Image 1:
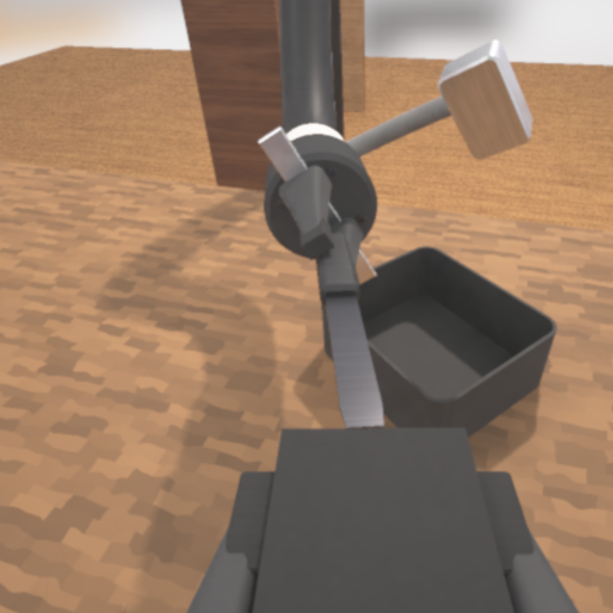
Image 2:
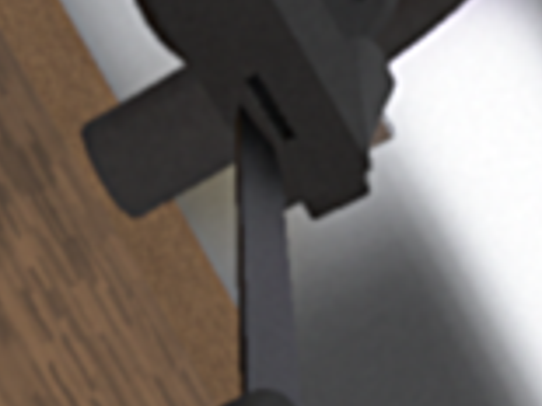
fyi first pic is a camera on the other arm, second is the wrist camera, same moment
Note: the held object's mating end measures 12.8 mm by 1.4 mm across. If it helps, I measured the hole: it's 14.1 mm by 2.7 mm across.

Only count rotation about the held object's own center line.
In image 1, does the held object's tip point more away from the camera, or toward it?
toward

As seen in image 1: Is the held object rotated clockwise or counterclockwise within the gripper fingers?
clockwise

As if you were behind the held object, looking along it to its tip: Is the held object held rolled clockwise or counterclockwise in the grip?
counterclockwise
